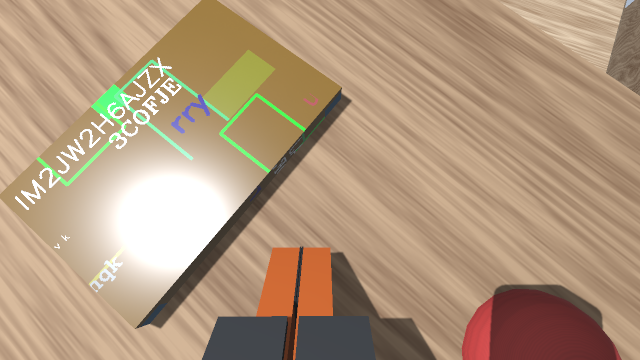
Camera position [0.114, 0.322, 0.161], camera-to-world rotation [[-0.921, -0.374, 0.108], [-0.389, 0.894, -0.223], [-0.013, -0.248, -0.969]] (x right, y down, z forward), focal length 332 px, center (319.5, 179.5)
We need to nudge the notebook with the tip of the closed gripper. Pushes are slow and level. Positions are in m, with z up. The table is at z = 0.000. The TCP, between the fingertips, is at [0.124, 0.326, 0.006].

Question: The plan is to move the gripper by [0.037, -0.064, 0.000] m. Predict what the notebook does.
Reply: It slides, and turns counterclockwise by about 20° (seen from above).

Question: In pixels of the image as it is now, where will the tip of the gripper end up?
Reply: [286, 114]

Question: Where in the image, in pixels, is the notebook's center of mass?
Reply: [181, 144]
